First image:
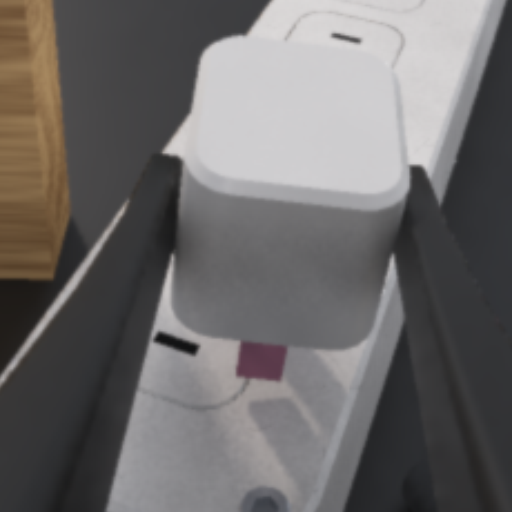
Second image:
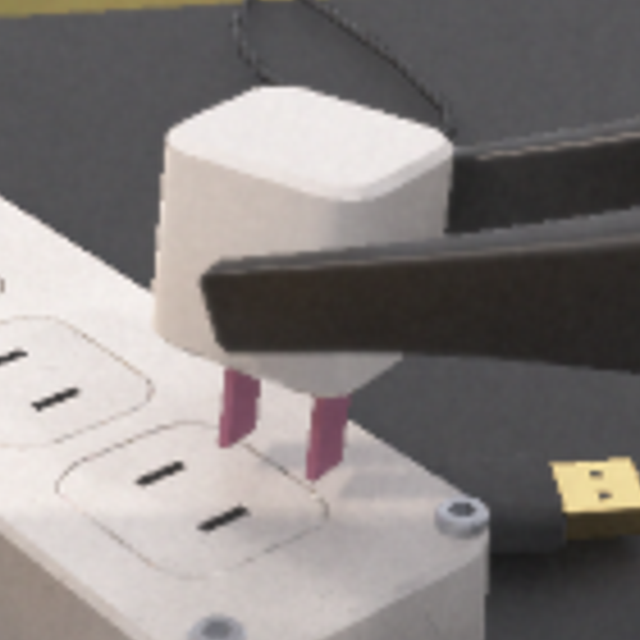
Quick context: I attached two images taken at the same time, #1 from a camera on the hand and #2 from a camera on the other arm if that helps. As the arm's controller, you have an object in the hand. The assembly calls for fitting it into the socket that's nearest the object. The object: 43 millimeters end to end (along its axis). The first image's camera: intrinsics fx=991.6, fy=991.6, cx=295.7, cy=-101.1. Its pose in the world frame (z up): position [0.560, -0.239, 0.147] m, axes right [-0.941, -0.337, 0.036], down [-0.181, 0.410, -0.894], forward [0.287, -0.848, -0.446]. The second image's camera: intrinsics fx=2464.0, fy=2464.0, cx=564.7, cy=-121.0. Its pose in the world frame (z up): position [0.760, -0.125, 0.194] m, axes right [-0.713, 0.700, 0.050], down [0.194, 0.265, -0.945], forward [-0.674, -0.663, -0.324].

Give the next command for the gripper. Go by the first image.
Swing the object's top 5° left and 2° away from the camera, pivoting on its tip. Twist it 19° clockwise, as seen from its top. Shift the object 9.7 mm left and 6.7 mm away from the camera. Then push it straight in.
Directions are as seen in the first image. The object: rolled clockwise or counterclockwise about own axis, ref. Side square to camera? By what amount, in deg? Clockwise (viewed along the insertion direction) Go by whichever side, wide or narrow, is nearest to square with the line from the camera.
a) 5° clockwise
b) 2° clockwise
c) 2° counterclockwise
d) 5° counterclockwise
d
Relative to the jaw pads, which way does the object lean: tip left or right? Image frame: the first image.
left
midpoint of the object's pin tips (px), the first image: [260, 336]
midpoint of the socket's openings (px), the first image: [195, 309]
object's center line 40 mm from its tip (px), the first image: [298, 123]
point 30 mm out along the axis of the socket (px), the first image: [192, 154]
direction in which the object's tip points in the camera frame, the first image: [-0.13, 0.87, 0.47]
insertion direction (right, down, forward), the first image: [-0.04, 0.89, 0.45]
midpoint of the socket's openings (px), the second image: [191, 496]
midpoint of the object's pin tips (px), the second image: [279, 456]
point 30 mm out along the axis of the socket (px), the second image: [192, 275]
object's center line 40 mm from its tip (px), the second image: [311, 154]
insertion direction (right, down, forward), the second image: [-0.05, 0.94, 0.32]
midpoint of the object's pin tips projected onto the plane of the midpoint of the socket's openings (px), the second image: [279, 470]
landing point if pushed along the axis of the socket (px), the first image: [260, 346]
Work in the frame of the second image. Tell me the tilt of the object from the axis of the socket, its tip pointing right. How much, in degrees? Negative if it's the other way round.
-5
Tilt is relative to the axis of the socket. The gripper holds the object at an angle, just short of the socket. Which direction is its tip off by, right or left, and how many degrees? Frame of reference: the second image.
Left, 5 degrees
